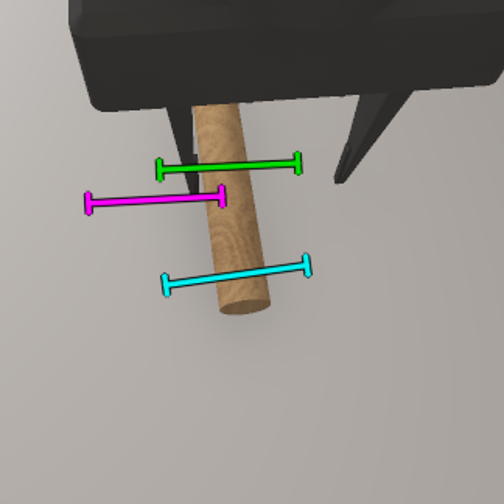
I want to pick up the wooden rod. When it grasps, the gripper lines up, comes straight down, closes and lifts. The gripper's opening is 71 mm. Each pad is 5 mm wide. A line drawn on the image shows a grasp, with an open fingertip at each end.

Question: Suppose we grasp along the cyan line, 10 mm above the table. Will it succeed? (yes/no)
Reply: yes
